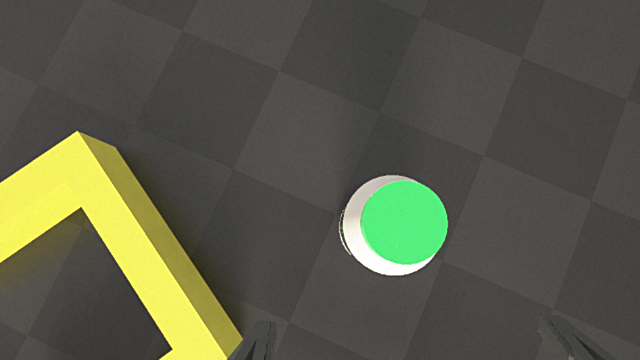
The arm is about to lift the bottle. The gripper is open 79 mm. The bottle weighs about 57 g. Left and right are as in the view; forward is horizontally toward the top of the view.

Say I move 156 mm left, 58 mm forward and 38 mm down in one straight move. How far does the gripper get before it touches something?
About 43 mm

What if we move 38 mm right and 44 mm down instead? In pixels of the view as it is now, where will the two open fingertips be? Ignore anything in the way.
(382, 304) and (577, 300)

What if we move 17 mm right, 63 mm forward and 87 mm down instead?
(329, 169) and (479, 165)
